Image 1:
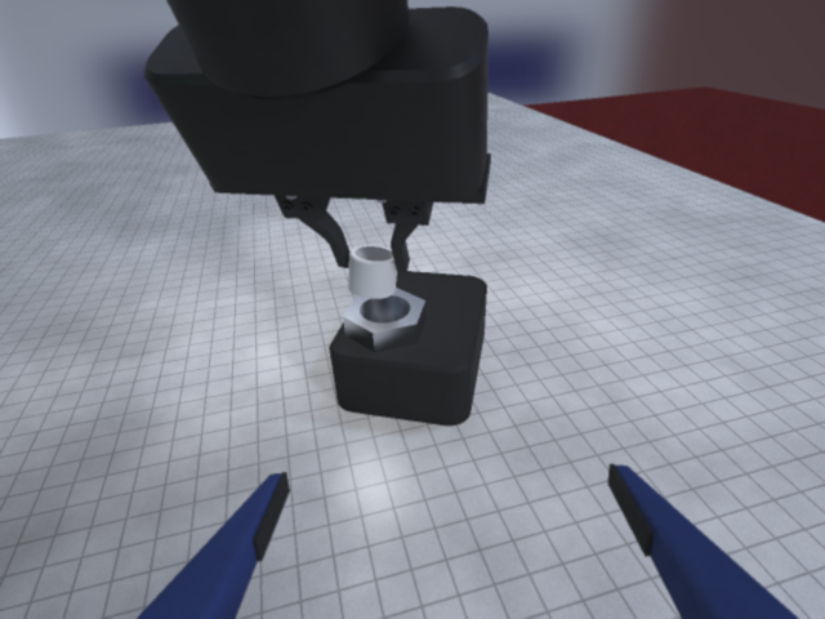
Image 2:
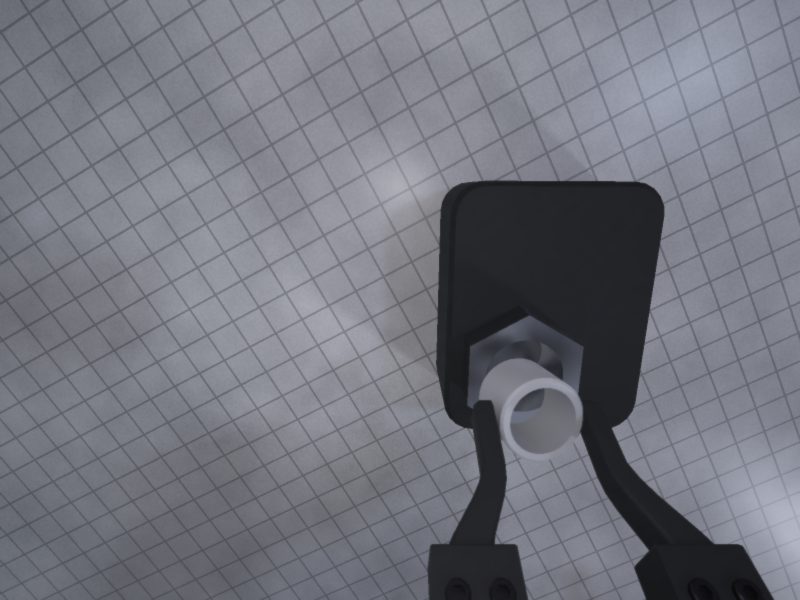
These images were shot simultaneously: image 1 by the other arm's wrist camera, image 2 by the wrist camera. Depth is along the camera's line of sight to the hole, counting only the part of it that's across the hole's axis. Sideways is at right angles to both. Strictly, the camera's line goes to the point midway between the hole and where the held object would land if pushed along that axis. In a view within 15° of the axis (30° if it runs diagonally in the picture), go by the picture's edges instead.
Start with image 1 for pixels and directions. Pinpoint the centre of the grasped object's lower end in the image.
x=371, y=287
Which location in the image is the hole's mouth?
x=385, y=308
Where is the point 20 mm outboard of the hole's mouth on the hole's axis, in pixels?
x=382, y=272
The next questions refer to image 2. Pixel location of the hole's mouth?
x=524, y=376
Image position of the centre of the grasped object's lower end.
x=516, y=395
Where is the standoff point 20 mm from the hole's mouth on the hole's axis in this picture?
x=545, y=408
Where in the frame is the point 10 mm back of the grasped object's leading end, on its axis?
x=530, y=409
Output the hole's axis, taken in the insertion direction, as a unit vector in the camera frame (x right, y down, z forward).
[0.00, -0.24, 0.97]
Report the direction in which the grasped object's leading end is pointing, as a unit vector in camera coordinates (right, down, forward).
[-0.12, -0.13, 0.98]
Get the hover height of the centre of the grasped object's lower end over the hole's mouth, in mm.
11.5
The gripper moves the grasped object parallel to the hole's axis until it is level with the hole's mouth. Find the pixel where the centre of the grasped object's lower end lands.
x=506, y=378
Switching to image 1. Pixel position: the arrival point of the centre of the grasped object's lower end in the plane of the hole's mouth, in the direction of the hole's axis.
x=373, y=308
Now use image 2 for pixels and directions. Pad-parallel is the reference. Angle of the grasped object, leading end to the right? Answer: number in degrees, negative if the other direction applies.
-7.0
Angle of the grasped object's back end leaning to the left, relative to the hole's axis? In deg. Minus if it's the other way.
-9.3
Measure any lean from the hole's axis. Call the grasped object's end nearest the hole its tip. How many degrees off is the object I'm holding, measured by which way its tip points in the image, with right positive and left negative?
-9.3°
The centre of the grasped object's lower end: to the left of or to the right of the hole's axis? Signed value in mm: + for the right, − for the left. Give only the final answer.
-5.2
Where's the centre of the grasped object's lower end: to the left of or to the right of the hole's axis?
left
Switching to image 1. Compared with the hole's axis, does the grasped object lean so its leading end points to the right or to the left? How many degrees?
8.6 degrees left
